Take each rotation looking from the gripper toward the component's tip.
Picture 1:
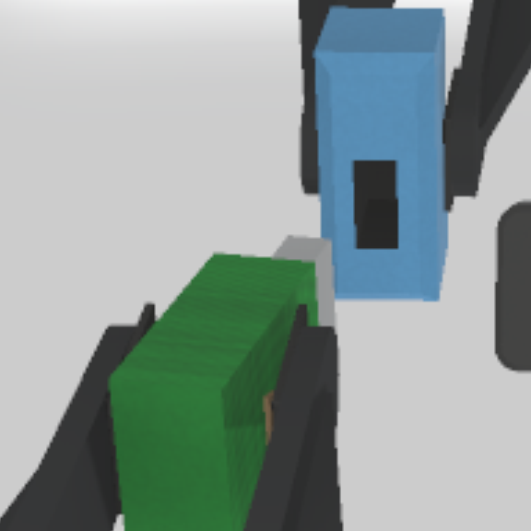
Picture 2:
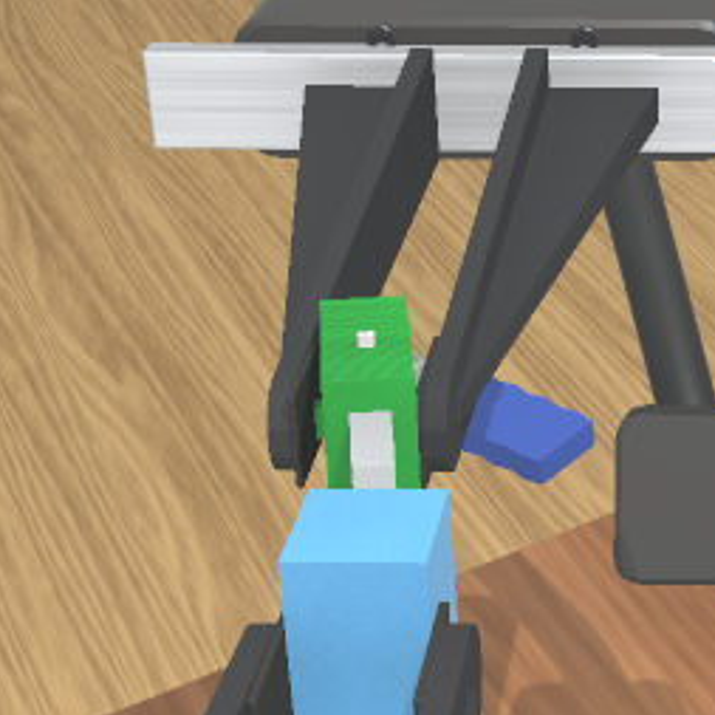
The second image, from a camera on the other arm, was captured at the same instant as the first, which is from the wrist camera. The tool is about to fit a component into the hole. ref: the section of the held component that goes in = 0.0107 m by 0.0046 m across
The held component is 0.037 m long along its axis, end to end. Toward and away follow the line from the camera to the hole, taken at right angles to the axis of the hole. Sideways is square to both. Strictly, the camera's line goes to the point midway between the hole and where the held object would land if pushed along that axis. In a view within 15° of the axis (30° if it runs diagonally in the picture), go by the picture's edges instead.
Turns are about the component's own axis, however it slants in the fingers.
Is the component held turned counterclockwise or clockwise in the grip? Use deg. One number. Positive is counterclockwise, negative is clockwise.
0.8

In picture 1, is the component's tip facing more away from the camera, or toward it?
away

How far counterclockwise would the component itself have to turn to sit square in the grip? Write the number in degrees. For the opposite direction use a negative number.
-0.8
